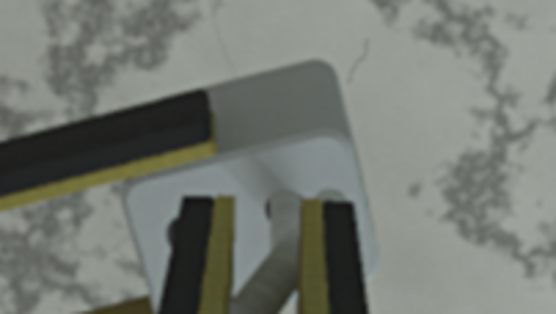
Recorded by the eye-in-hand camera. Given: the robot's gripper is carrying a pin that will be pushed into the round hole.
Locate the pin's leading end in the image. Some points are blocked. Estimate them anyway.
[330, 207]

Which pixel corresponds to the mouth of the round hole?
[186, 234]

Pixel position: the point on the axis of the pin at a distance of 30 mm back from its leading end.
[270, 287]

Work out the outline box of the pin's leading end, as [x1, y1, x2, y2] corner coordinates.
[312, 188, 349, 225]

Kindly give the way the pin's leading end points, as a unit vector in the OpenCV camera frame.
[0.23, -0.26, 0.94]

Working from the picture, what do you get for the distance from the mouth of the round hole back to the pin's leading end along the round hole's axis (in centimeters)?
2.56 cm

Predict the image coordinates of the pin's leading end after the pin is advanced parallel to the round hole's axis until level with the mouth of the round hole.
[323, 149]

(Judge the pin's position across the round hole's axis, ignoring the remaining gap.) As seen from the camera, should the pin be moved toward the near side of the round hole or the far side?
far

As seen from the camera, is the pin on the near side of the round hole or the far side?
near

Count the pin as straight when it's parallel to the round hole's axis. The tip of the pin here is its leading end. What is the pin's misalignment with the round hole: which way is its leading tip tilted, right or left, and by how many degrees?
Right, 15.3 degrees

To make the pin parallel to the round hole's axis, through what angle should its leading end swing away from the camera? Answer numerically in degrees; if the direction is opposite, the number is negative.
-0.9

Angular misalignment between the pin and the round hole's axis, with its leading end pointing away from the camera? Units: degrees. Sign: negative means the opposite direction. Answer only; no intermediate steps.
+0.9
